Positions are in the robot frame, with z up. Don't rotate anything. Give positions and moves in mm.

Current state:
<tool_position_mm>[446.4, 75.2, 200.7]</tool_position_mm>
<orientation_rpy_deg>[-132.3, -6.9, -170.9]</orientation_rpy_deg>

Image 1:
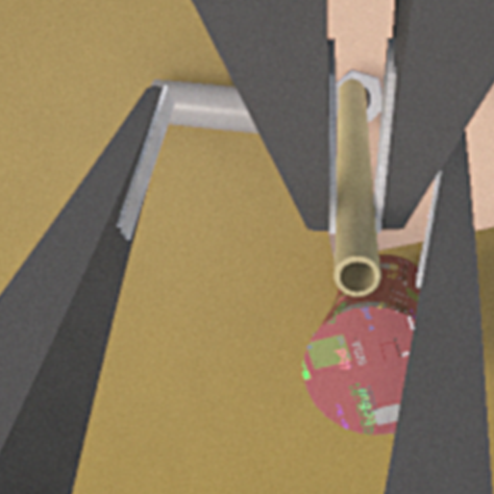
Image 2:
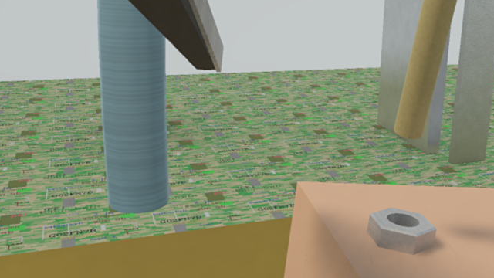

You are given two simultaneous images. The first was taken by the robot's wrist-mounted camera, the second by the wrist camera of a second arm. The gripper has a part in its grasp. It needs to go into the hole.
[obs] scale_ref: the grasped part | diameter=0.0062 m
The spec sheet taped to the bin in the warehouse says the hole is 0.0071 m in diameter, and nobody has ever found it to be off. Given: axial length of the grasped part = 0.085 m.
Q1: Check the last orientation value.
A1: [-132.3, -6.9, -170.9]
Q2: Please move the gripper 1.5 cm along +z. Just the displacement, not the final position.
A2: [0.0, 0.0, 15.0]
